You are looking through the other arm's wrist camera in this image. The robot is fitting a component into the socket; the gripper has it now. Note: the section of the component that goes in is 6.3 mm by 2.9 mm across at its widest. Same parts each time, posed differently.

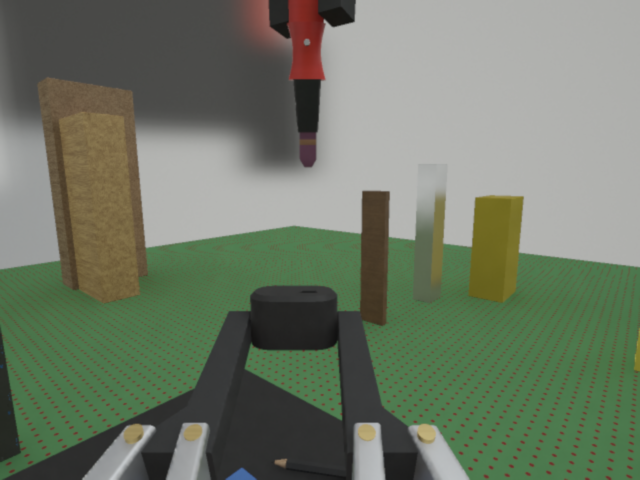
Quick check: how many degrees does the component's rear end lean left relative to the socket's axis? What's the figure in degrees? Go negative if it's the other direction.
0
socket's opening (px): (308, 291)
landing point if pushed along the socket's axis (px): (308, 285)

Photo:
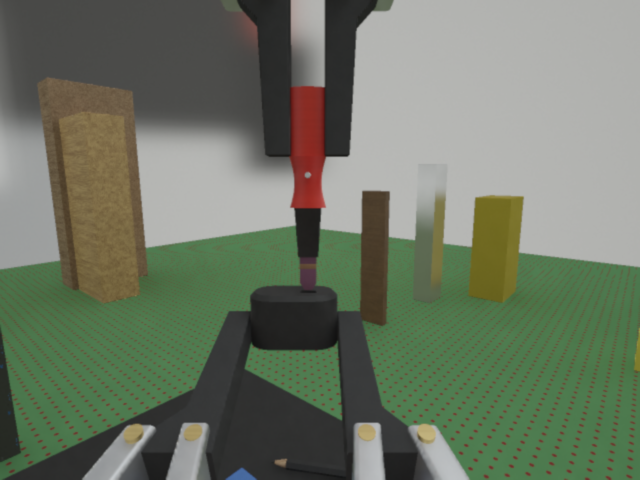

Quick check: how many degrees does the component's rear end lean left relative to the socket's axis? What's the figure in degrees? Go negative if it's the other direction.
0
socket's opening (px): (308, 291)
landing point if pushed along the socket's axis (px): (308, 291)

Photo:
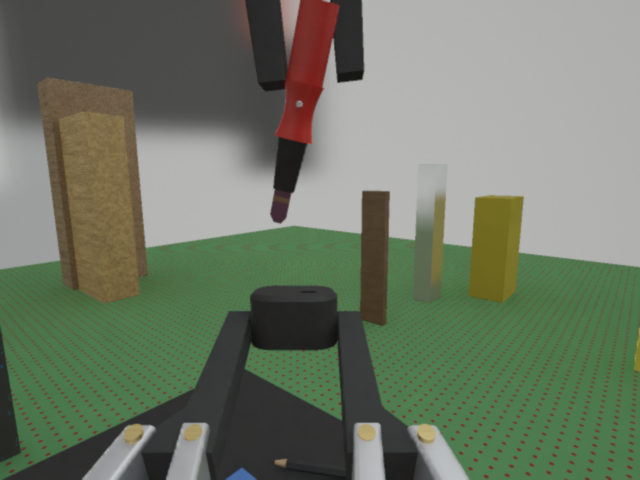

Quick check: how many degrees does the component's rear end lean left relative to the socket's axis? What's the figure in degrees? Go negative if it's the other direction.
-12
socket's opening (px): (308, 291)
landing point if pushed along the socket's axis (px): (278, 290)

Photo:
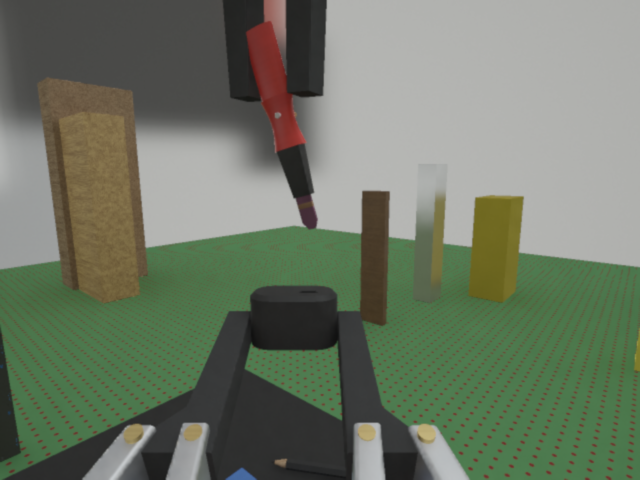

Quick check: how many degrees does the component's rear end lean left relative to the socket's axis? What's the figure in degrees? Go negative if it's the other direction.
15
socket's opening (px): (308, 291)
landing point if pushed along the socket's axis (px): (313, 289)

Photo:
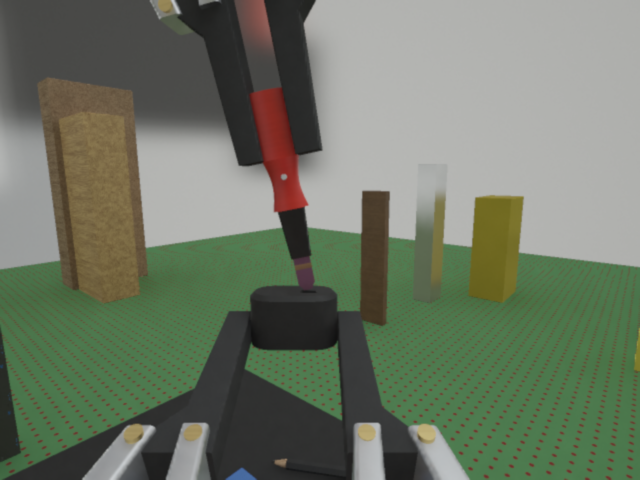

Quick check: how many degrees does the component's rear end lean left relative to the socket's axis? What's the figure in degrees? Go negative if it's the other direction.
11
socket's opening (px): (308, 291)
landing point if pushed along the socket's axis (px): (308, 291)

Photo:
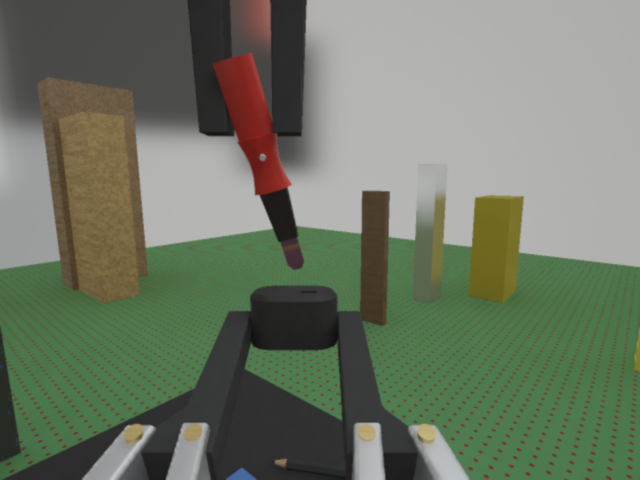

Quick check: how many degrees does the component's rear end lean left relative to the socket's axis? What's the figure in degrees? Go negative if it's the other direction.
15
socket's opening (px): (308, 291)
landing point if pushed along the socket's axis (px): (298, 292)

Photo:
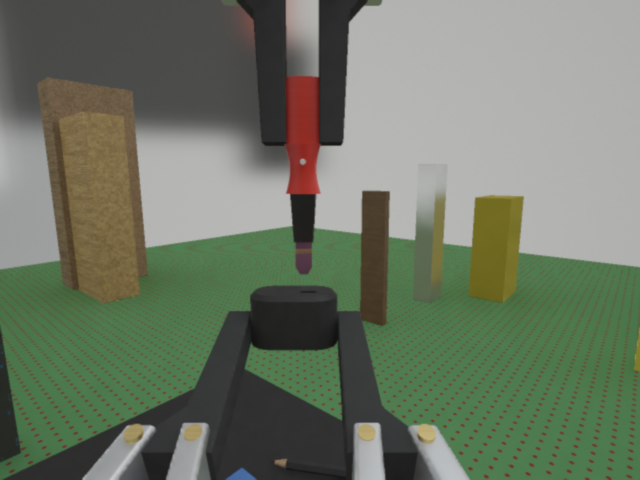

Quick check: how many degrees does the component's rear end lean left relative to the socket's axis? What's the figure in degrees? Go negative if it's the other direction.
0
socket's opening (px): (308, 291)
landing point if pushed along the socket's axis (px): (304, 288)
